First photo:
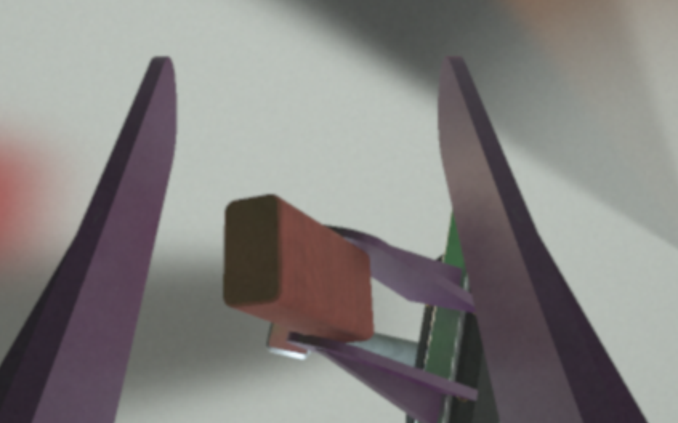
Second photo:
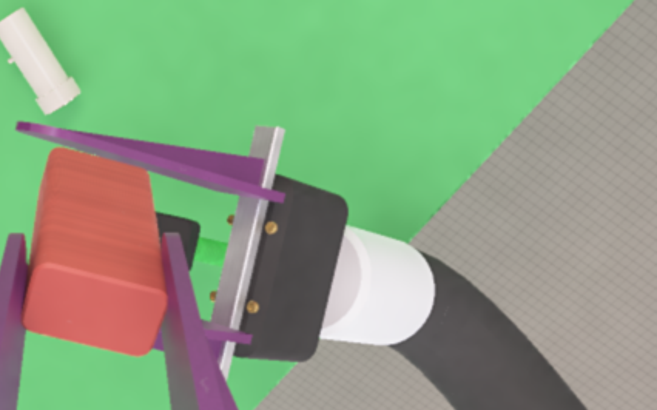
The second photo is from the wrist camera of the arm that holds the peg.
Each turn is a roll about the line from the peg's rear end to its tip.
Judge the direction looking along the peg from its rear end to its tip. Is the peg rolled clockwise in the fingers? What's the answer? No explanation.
Yes

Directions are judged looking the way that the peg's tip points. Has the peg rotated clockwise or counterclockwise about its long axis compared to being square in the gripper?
Clockwise

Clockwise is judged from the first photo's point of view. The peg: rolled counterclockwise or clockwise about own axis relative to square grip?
Counterclockwise
